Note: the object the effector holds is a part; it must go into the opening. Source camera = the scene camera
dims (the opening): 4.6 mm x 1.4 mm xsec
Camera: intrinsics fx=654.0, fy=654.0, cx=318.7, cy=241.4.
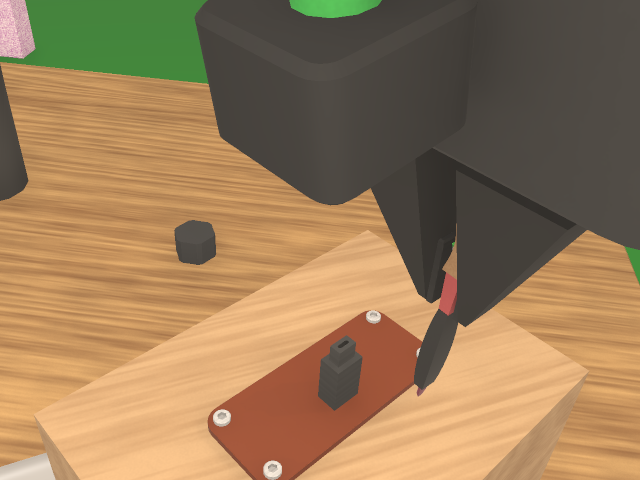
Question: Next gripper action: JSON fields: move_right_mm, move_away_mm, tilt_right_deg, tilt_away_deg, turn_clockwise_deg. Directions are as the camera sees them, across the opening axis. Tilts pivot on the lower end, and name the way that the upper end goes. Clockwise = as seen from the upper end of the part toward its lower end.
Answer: {"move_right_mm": -26.7, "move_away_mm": 18.0, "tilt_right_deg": -4, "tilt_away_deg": -1, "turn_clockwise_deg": -2}
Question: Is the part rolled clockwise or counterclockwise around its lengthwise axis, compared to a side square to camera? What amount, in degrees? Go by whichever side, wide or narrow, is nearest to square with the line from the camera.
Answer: clockwise, 27°
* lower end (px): (419, 394)
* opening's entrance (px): (343, 344)
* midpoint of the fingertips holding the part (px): (453, 303)
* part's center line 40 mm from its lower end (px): (452, 299)
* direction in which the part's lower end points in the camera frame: [-0.13, 0.79, 0.60]
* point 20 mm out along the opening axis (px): (348, 300)
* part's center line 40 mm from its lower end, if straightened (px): (441, 299)
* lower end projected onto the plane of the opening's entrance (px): (418, 400)
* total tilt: 5°
